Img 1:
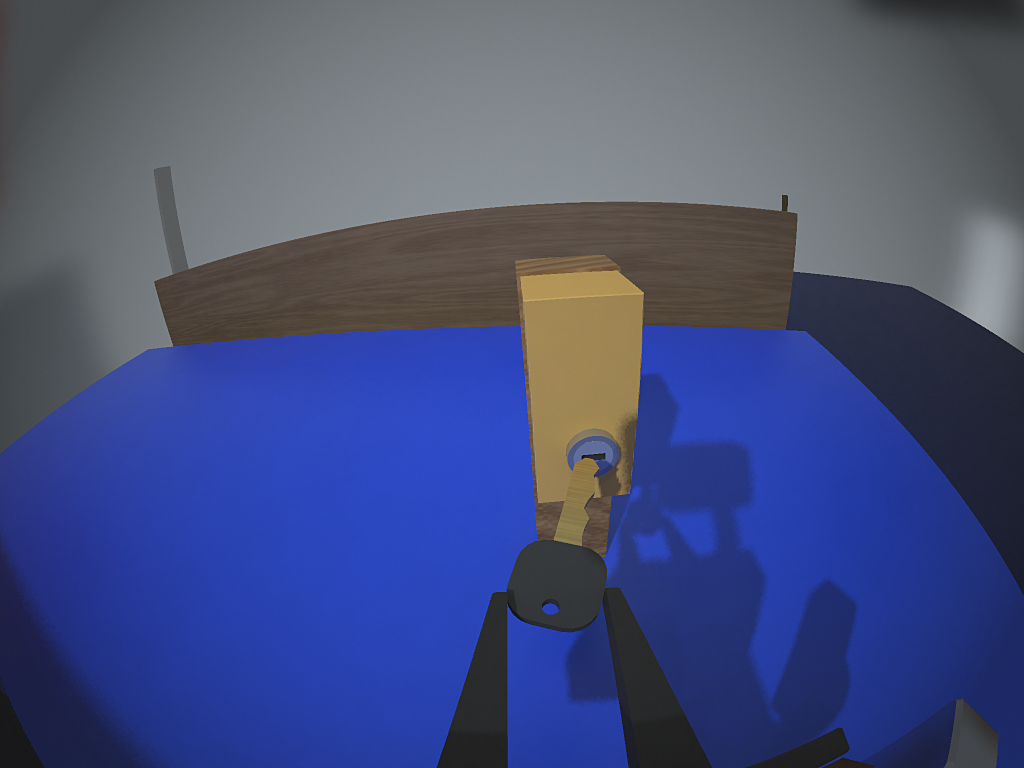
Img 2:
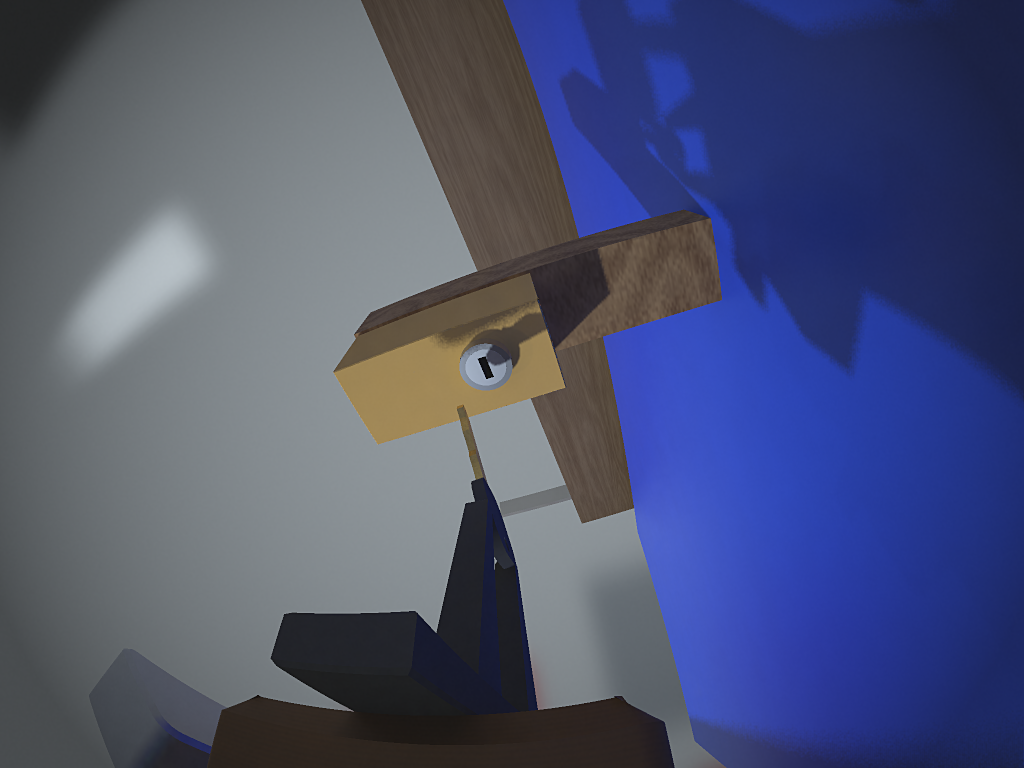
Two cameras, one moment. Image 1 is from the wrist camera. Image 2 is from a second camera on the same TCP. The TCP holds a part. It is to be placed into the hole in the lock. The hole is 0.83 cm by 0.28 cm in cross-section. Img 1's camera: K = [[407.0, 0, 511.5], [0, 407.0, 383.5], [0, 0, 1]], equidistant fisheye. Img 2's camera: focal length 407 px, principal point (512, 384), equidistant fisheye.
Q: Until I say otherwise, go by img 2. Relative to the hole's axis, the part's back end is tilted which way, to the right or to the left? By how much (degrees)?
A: Right, 16 degrees
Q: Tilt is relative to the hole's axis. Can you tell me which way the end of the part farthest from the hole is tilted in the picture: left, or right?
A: Right
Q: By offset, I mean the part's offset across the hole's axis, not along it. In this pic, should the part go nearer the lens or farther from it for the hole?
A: Nearer
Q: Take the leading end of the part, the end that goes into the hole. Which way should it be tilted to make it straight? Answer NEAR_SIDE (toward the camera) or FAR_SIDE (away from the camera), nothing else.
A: FAR_SIDE
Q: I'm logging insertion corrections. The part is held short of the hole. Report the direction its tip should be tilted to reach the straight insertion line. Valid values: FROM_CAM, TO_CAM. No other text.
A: FROM_CAM
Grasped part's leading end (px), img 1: (588, 460)
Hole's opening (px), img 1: (593, 457)
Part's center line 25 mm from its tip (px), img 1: (572, 530)
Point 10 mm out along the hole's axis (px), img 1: (598, 476)
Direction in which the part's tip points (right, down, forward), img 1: [0.30, -0.58, 0.76]
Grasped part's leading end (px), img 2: (461, 407)
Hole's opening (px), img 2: (485, 367)
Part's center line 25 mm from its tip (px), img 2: (479, 473)
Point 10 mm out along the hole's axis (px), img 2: (485, 382)
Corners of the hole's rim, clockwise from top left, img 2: (477, 358), (485, 356), (494, 376), (486, 379)
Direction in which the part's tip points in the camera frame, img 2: [-0.28, -0.69, 0.67]
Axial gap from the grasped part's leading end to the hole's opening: 13.4 mm
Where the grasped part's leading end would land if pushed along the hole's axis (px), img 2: (463, 385)
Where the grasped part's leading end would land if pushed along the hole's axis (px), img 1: (582, 435)
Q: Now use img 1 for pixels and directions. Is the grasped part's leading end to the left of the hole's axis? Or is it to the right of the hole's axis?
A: Left
